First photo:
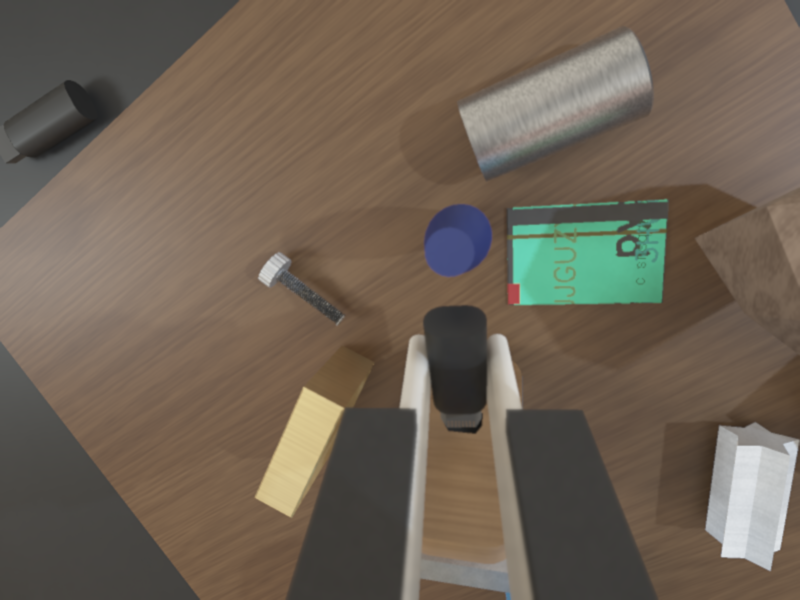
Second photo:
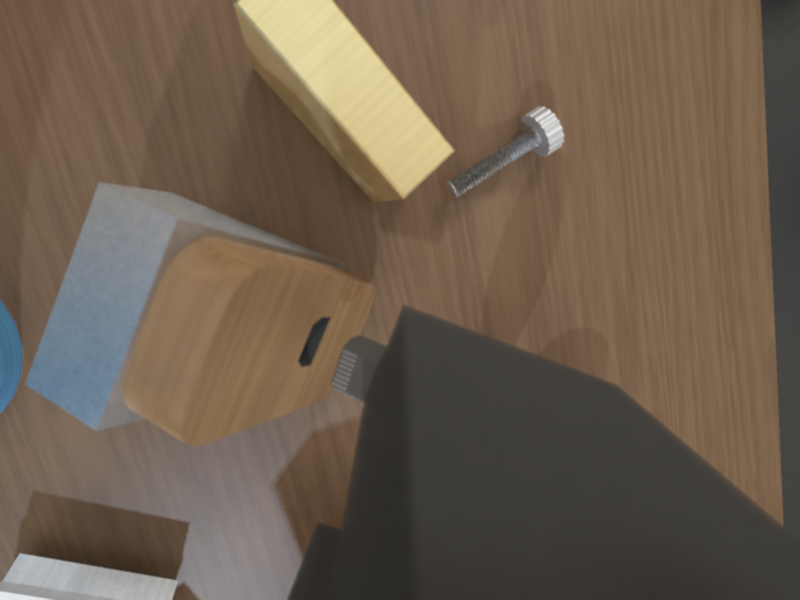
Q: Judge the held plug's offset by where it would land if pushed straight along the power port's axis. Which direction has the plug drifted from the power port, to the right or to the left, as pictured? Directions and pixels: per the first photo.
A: It has drifted to the left.
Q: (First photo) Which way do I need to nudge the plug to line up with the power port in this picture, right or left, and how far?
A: Right, 0.6 mm
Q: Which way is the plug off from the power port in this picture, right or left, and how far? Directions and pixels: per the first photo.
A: Left, 0.6 mm
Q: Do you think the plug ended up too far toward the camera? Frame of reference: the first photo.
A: Yes
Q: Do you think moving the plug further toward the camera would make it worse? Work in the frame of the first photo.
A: Yes
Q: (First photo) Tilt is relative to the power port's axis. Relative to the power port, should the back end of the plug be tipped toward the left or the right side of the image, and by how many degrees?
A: Toward the right side, 2 degrees
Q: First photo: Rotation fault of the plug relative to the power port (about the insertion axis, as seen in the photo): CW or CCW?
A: CCW
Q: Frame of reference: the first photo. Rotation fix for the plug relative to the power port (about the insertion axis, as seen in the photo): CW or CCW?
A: CW
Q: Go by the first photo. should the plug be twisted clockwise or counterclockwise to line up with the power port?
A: clockwise
